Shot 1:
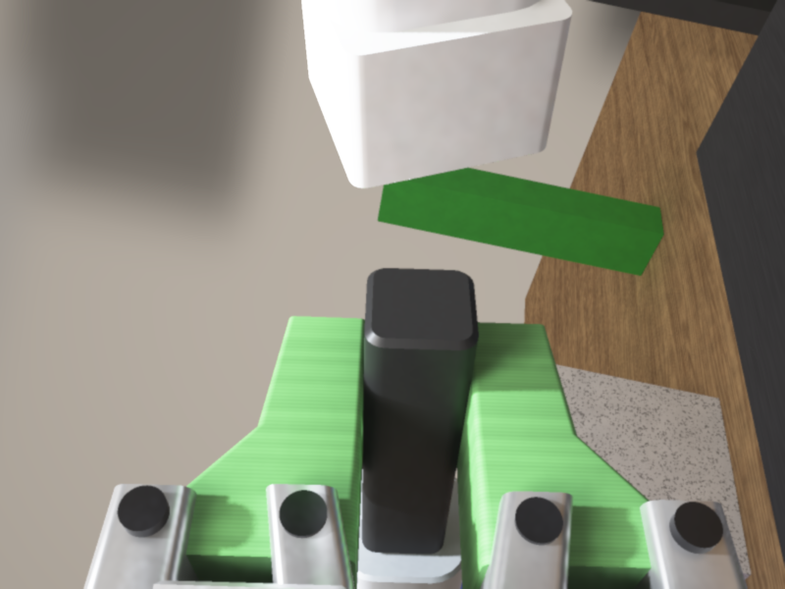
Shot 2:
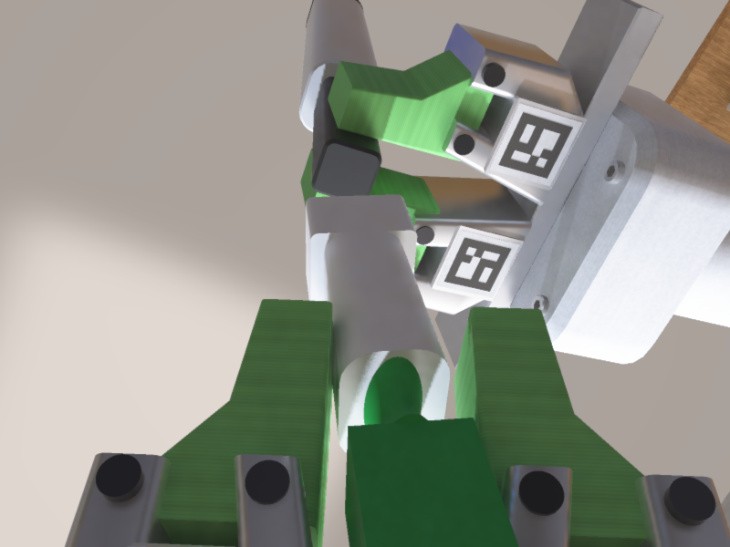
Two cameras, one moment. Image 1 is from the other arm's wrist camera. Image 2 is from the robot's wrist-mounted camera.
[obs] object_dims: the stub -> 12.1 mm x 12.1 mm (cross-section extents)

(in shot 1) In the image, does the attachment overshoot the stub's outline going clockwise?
No.
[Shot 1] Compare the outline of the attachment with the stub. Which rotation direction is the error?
Counterclockwise
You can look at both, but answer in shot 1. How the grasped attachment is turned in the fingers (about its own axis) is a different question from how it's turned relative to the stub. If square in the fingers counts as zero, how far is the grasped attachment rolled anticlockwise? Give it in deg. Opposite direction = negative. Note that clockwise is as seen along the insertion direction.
-1
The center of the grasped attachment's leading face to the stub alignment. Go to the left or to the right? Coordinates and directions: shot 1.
Right
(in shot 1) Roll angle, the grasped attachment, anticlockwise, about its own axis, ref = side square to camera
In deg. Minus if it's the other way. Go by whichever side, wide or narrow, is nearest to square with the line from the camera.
+19
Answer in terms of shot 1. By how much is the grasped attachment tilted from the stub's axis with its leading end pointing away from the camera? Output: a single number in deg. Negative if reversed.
+6
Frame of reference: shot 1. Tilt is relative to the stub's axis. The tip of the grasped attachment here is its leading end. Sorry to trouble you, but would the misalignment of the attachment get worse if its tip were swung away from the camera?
Yes
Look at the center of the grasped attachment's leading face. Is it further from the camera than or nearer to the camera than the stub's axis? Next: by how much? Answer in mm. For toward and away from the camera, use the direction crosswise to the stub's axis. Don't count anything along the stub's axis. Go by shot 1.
1 mm nearer
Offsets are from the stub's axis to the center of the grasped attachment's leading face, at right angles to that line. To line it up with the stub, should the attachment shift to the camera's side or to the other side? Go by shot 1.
the other side
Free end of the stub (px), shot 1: (421, 302)
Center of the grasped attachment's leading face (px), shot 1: (422, 110)
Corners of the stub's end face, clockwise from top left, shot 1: (373, 267), (467, 270), (473, 340), (371, 337)
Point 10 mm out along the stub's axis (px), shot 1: (427, 231)
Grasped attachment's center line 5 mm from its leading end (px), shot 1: (424, 59)
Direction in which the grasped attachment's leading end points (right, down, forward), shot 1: [0.01, 0.64, 0.77]
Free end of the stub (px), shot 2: (346, 173)
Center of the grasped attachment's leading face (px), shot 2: (353, 237)
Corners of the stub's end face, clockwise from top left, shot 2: (329, 141), (380, 157), (363, 204), (313, 189)
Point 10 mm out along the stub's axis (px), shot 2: (348, 194)
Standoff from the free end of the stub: 24 mm
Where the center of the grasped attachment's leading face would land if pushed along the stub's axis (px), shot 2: (348, 181)
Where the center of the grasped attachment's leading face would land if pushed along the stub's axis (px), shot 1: (408, 308)
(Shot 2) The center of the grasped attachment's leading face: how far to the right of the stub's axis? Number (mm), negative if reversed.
0
